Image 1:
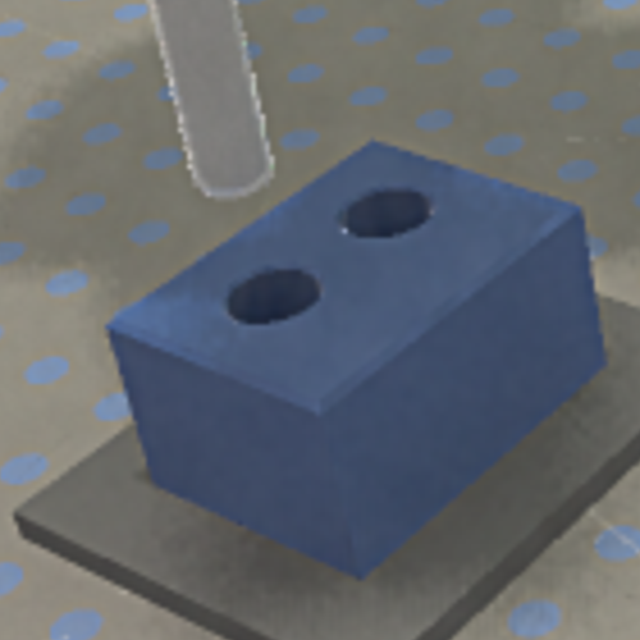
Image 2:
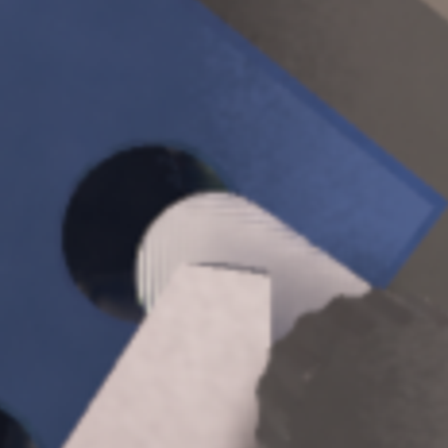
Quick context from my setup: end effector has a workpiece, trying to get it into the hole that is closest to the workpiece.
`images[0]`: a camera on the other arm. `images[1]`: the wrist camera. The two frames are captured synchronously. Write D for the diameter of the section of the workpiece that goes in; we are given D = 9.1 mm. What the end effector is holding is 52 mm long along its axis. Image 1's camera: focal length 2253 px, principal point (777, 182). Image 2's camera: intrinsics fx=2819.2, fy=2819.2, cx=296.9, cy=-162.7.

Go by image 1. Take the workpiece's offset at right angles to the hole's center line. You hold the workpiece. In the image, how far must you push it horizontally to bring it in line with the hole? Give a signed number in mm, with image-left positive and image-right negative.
-1.0 mm
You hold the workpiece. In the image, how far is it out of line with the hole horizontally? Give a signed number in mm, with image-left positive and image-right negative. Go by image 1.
+1.0 mm
